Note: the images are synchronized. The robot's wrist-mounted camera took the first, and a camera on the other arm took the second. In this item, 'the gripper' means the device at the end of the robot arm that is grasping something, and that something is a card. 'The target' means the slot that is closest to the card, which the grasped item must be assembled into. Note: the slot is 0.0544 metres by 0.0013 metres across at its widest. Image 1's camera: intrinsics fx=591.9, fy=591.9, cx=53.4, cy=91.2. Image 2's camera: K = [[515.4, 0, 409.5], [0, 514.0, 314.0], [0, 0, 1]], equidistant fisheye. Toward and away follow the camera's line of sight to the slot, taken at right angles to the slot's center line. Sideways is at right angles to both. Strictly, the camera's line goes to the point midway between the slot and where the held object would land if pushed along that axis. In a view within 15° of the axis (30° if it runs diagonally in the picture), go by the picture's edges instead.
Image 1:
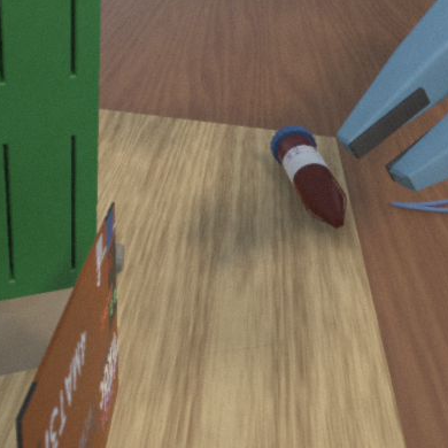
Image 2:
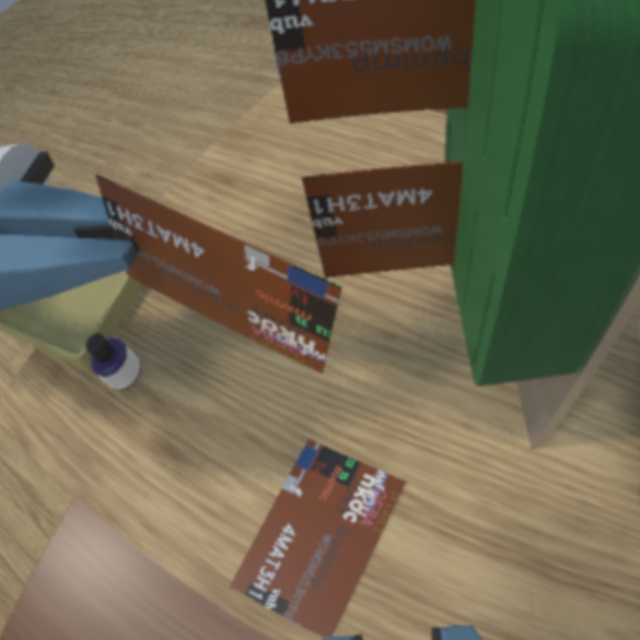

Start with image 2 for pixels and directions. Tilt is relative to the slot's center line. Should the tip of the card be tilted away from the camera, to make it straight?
Yes

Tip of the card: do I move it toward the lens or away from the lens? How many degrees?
Away from the lens, 2°

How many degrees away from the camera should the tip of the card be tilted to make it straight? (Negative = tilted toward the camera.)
2°

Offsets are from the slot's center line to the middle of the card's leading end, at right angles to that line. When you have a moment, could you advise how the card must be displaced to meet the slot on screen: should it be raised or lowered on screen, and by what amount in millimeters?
Lowered, 1.7 mm

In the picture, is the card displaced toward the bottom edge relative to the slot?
No

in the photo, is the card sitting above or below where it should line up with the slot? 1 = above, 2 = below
1

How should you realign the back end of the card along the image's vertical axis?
Tilt it down
